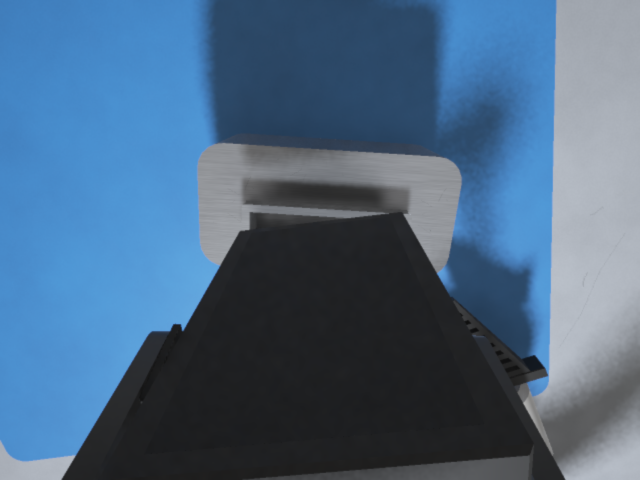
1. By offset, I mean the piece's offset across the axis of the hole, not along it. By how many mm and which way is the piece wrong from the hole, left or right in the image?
2 mm left
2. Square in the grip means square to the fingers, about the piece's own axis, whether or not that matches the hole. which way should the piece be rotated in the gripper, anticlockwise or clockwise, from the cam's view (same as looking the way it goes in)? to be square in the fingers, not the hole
clockwise
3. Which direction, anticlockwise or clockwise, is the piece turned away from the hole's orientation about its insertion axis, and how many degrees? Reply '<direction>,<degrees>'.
anticlockwise,11
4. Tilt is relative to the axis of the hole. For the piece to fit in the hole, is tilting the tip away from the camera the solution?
Yes
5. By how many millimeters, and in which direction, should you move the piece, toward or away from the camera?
4 mm away from the camera
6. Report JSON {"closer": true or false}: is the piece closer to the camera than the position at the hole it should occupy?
{"closer": true}
